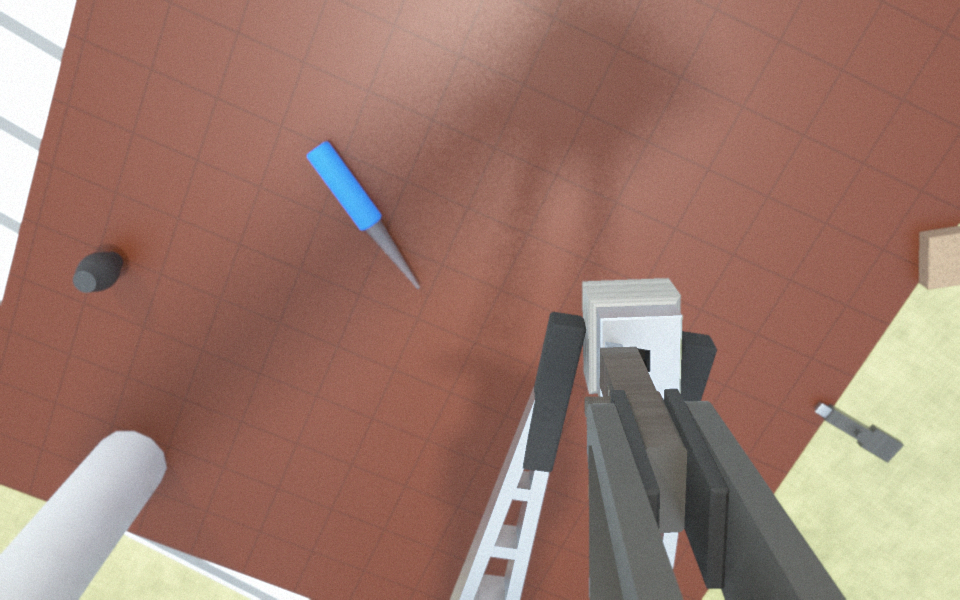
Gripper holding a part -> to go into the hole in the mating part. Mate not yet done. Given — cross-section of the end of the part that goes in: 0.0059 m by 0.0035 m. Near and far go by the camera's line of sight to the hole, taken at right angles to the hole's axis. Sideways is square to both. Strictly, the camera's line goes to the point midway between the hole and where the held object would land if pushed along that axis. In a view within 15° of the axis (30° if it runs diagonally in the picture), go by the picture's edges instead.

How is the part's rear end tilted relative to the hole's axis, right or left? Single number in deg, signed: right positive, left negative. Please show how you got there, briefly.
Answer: Tip at [613, 353]
50 mm back along its center line: [660, 478]
If it were straight, that would be at [657, 476]
The difference has a component of 1.3 px right
At about 6.81 px/mm, that's 1.3 / 6.81 = 0.2 mm
Its rear end leans asin(0.2 / 50) = 0° that way
=> 0

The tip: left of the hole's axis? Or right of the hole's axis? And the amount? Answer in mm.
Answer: Left, 4.7 mm

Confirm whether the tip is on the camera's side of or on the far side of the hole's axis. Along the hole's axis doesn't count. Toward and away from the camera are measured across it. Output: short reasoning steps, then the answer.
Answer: Tip at [613, 353], hole at [641, 361]
Gap along the axis ≈ 0.2 mm
Pushed straight in, it lands at [613, 353]
Its miss has a component of 17.1 px towards the camera
Scale that way ≈ 4.5 px/mm
Offset = 17.1 / 4.5 = 3.8 mm
=> Camera's side
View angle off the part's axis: 23 deg
